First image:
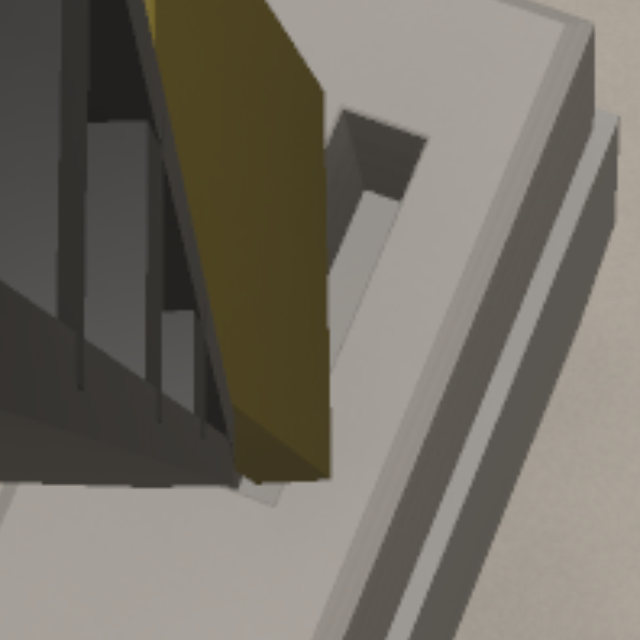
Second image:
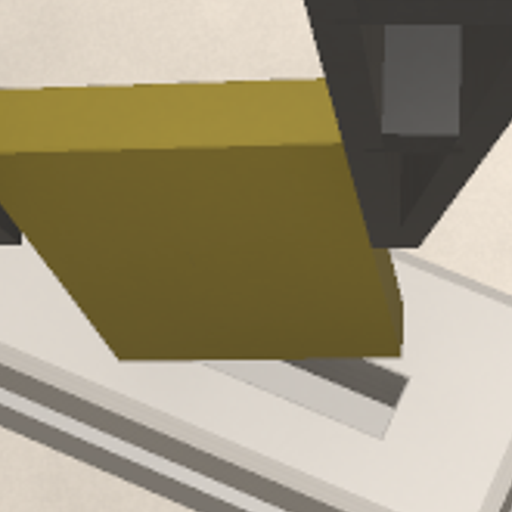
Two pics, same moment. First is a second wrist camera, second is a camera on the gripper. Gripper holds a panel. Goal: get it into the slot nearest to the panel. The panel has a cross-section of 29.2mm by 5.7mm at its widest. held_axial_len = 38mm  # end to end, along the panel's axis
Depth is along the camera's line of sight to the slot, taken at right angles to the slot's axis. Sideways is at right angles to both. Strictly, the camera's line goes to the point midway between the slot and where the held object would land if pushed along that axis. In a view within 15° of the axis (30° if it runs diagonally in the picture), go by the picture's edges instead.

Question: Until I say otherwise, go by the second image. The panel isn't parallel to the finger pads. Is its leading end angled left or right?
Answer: right
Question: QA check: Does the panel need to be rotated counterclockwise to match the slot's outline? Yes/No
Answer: No
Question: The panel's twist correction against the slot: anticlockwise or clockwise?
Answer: The twist correction is clockwise.
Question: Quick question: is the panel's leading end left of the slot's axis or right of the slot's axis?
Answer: right
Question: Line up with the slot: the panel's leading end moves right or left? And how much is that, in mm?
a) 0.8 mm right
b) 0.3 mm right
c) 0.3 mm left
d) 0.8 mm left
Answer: d
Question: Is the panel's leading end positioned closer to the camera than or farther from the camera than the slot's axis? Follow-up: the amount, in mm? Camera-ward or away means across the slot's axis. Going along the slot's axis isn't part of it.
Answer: farther, 0.7 mm
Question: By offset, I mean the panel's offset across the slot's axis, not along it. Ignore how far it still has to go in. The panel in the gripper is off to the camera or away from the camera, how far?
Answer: Away from the camera, 0.7 mm.
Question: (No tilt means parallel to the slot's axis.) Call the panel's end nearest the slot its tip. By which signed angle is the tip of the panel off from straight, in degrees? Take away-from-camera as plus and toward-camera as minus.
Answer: -7.8°
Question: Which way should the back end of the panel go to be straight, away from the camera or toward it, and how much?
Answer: Toward the camera, 7.8 degrees.
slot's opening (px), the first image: [308, 302]
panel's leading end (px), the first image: [291, 286]
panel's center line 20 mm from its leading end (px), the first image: [207, 196]
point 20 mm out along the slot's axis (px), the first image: [264, 193]
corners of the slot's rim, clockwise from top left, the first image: [342, 107], [427, 137], [273, 503], [186, 471]
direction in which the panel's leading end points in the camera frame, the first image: [0.14, 0.10, 0.99]
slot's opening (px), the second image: [261, 351]
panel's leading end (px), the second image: [261, 335]
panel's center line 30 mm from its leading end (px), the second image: [182, 174]
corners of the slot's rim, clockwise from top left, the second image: [144, 266], [408, 377], [380, 437], [115, 324]
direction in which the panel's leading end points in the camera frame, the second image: [0.09, 0.28, 0.95]
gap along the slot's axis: 2.3 mm
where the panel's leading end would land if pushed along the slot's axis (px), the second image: [264, 342]
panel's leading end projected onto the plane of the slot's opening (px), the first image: [295, 297]
